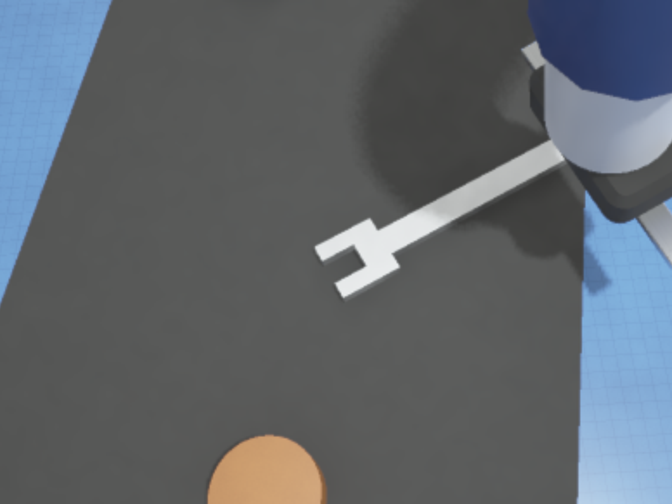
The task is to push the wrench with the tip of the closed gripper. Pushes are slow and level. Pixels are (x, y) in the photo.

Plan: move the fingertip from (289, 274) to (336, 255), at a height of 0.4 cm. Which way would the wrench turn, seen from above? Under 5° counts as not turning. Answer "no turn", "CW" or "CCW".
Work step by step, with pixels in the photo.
In the photo, it goes mostly right.
The center of mass is at (456, 206).
The push's line passes through the center of mass.
Pushing right, through the center of mass, slides it with almost no turn.
Answer: no turn
